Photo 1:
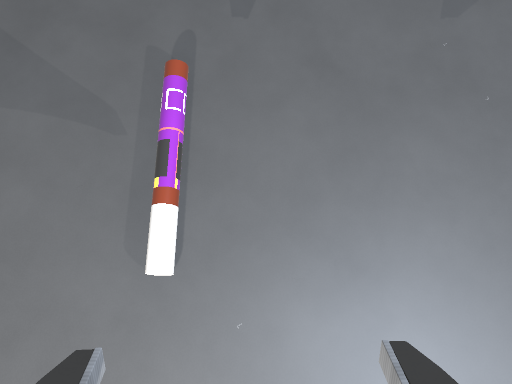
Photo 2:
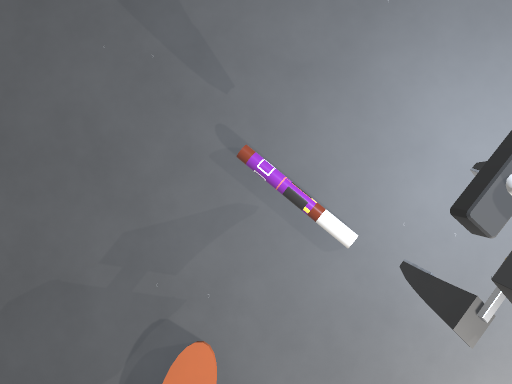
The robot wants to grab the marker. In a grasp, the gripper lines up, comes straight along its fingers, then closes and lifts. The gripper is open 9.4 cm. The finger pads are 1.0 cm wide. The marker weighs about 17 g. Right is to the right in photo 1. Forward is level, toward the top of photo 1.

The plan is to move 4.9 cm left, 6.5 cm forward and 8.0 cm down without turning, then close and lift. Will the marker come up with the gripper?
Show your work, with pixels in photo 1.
Open fingertips: [74, 225] and [240, 223]
Their height above the table: 2.0 cm
Way in: clear.
Between the pads: nothing. They close 0.1 cm short of it.
Answer: No.
